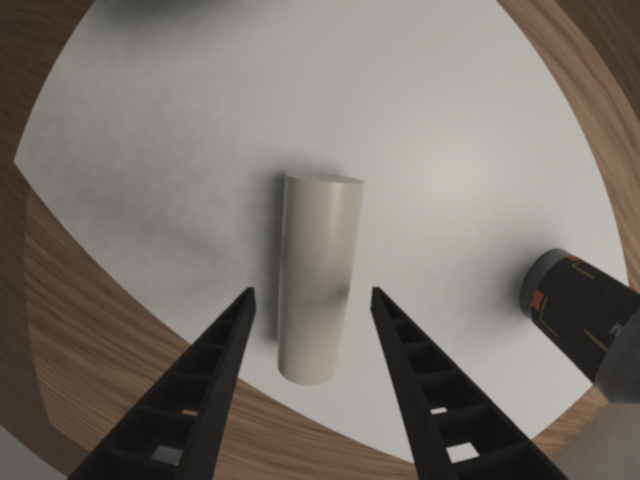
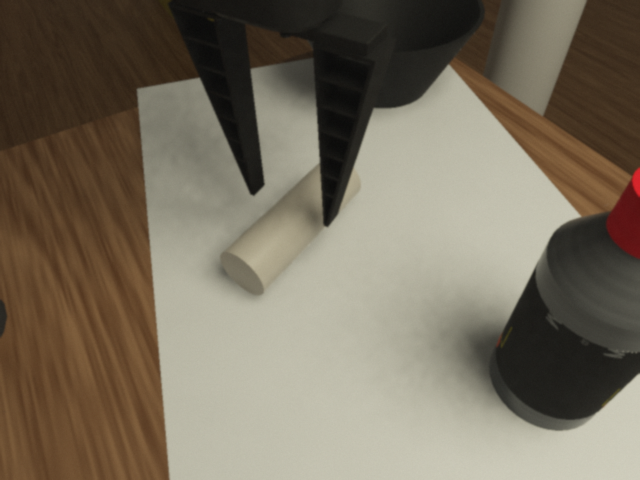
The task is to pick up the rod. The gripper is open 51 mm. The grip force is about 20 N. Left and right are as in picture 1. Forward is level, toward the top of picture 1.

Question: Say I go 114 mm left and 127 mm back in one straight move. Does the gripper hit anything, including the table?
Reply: Yes.
